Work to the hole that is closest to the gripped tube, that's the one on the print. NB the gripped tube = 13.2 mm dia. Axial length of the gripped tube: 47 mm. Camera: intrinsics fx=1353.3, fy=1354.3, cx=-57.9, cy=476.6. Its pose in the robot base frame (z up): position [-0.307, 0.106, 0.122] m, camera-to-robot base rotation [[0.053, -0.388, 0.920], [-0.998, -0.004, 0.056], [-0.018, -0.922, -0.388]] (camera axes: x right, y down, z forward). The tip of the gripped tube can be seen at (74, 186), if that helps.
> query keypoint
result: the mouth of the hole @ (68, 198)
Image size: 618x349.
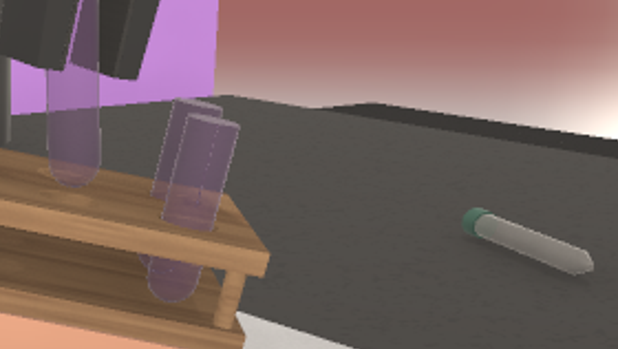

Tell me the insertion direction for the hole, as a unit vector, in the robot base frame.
[0.00, 0.20, -0.98]

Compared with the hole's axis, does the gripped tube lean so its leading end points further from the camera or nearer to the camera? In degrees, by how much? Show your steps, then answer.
If it were straight, the gripped tube would be seen about 80° from end-on
It's seen about 81° from end-on
Its tail end leans 81 - 80 = 1° further from the camera, so its leading end points nearer to the camera
So: 1° nearer

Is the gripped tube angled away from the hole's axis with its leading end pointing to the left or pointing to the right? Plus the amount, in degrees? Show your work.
Leading end at (74, 186)
30 mm back along its center line: (72, 64)
If it were straight, that would be at (102, 67)
The difference has a component of 29.8 px to the left
At about 4.02 px/mm, that's 29.8 / 4.02 = 7.4 mm
Its tail end leans asin(7.4 / 30) = 14° that way, so its leading end points to the right
So: 14° right

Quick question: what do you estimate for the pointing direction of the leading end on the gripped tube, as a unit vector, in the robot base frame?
[-0.04, -0.04, -1.00]

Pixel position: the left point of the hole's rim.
(40, 192)

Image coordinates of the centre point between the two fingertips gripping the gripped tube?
(66, 67)

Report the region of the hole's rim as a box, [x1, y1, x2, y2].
[40, 190, 97, 206]

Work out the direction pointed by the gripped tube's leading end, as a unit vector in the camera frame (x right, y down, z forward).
[0.06, 0.94, 0.35]

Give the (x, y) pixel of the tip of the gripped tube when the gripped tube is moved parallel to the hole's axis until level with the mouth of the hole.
(72, 196)

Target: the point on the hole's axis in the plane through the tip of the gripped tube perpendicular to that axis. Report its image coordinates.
(71, 188)
